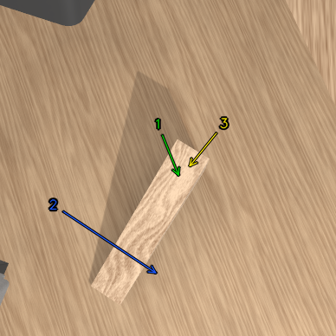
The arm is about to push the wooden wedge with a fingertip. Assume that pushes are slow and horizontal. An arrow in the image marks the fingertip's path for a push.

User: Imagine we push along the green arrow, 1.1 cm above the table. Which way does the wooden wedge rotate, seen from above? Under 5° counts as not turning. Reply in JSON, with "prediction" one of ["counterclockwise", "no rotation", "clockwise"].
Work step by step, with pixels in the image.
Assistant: The push goes from [162, 135] to [178, 175].
In the image, it goes mostly down.
The center of mass is at [161, 205].
The push's line passes right of the center of mass.
Pushing down, right of the center of mass, turns it clockwise.
Answer: {"prediction": "clockwise"}
